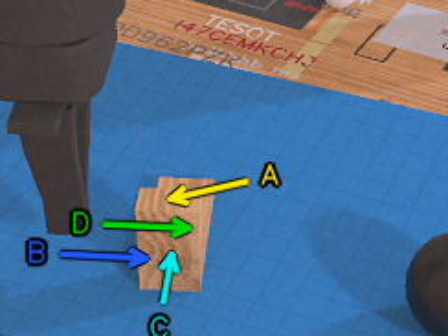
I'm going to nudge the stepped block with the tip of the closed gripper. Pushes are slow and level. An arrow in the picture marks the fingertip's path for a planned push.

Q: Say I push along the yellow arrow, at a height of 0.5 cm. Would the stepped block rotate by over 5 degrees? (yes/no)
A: yes
